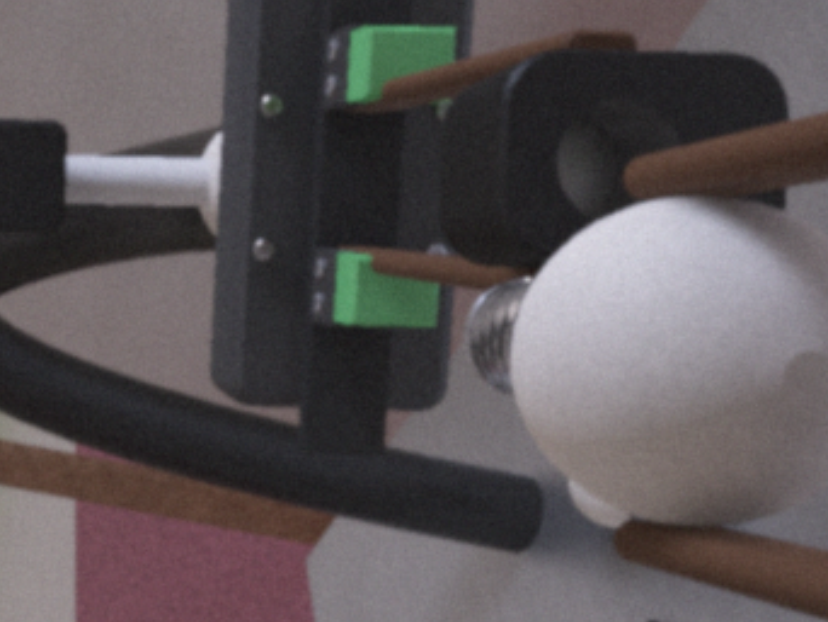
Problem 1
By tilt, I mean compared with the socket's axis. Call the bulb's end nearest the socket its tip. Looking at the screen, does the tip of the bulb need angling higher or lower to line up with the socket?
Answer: Lower

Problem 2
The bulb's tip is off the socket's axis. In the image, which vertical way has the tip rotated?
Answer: Up

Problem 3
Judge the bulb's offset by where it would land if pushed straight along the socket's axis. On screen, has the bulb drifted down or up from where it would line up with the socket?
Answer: Down

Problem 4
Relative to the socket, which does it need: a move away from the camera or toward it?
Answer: away

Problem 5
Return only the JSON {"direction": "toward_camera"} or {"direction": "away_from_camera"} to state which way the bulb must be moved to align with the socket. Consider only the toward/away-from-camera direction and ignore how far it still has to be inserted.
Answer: {"direction": "away_from_camera"}

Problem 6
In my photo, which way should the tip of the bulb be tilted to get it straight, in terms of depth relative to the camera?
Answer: Away from the camera

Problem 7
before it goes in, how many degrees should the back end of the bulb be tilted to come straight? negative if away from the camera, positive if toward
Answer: +3.3°
